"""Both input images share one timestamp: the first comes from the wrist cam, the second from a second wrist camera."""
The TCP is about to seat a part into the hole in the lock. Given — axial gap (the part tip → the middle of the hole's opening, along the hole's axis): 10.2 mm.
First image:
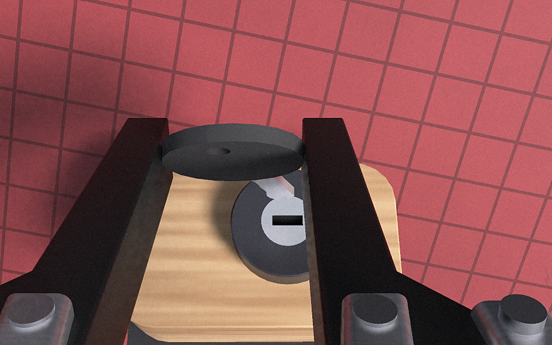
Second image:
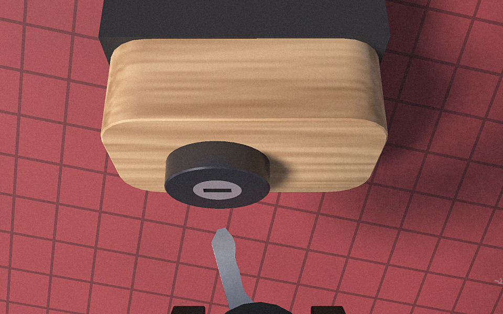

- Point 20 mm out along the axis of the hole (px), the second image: (215, 264)
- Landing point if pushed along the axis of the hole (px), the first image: (282, 211)
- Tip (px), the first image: (283, 195)
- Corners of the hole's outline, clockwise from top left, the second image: (203, 188), (231, 188), (231, 192), (203, 192)
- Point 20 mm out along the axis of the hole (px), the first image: (289, 189)
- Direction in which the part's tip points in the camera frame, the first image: [0.27, 0.25, 0.93]
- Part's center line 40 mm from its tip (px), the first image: (220, 144)
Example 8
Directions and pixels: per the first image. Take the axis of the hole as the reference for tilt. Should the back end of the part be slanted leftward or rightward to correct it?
It should be slanted rightward.
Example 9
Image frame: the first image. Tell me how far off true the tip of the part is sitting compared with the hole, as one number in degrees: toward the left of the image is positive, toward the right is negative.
-15°
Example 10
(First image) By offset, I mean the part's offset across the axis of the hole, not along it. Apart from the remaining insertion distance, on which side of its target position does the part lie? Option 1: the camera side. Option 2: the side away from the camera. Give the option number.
2
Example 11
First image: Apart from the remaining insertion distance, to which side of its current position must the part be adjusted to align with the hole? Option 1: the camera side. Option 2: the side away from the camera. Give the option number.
1
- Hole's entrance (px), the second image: (217, 190)
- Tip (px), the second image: (221, 230)
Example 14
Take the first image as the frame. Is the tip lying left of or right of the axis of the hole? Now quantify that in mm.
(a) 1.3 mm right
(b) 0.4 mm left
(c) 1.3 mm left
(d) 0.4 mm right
c
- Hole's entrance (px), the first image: (287, 220)
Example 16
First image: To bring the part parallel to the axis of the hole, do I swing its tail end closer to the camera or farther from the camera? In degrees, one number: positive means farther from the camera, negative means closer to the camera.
9
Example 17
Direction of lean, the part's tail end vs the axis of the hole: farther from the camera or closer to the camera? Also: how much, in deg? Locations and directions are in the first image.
Closer, 9°
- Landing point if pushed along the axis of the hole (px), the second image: (222, 193)
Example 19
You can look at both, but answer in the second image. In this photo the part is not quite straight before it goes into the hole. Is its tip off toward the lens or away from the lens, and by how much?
Away from the lens, 9°
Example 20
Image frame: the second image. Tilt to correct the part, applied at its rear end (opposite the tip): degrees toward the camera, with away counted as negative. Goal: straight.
-9°
